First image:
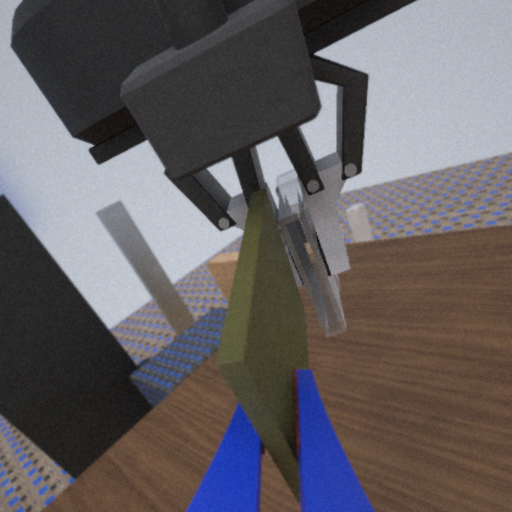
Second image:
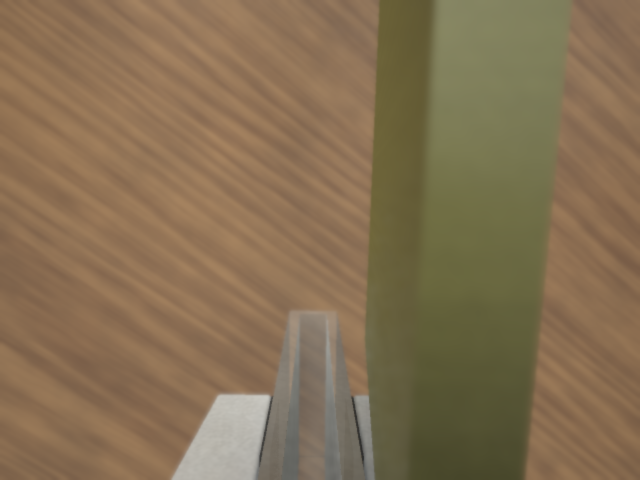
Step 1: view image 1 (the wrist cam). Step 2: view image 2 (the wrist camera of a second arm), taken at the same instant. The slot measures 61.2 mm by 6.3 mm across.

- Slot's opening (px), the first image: (316, 282)
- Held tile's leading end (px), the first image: (281, 259)
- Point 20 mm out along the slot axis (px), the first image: (319, 307)
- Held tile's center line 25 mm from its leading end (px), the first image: (281, 291)
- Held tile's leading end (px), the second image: (393, 428)
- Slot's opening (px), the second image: (312, 371)
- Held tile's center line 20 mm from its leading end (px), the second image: (402, 271)
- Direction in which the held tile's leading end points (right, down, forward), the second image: [-0.03, 0.99, 0.13]
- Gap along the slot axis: 1 mm
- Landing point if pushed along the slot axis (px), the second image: (393, 432)
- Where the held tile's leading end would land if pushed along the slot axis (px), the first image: (281, 258)

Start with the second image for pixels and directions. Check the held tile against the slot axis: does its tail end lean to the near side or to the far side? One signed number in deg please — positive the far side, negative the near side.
1

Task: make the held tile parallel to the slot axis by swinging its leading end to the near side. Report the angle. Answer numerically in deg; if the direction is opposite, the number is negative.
-1

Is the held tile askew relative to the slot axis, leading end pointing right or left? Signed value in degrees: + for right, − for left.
-1

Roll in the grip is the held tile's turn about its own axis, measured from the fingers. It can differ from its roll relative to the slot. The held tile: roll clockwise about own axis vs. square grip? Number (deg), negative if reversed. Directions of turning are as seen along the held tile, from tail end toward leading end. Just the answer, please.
-17

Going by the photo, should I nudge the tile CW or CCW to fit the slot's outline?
Nudge it 5° CCW.

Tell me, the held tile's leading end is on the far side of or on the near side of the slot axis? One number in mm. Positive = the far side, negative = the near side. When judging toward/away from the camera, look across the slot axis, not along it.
-16
